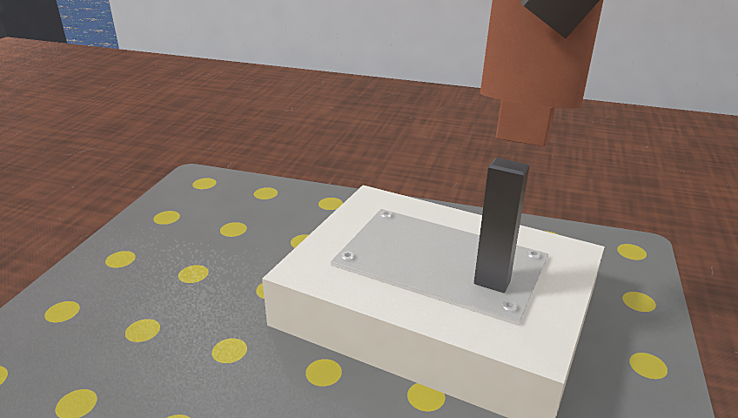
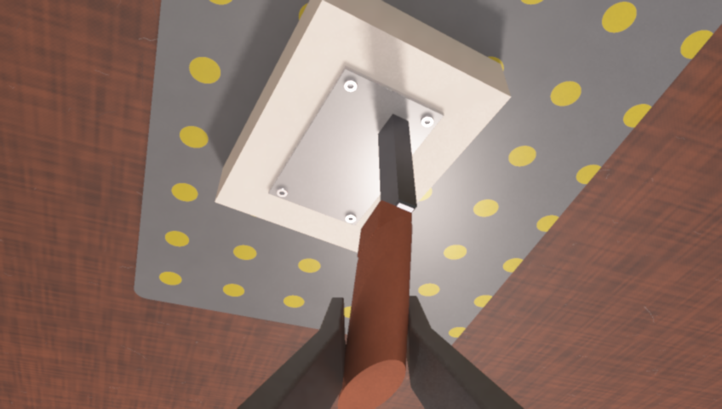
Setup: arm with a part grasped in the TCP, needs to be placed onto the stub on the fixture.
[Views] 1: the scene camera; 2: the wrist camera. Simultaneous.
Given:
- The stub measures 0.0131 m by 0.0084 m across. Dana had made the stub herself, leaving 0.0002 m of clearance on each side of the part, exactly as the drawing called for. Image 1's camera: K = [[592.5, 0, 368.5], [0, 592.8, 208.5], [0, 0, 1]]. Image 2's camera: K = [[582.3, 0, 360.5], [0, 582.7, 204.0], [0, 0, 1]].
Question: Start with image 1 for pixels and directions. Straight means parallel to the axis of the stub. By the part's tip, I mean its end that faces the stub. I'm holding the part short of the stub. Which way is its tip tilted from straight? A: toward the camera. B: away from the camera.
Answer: A
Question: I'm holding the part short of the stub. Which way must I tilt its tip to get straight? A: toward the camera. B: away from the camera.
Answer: B
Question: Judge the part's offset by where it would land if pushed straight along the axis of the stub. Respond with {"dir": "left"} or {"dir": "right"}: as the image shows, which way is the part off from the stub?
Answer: {"dir": "right"}
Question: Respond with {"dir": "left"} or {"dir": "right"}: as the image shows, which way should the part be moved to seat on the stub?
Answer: {"dir": "left"}
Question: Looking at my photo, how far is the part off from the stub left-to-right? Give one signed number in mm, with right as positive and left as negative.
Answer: +3.4 mm
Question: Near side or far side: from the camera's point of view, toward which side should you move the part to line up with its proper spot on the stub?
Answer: Near side
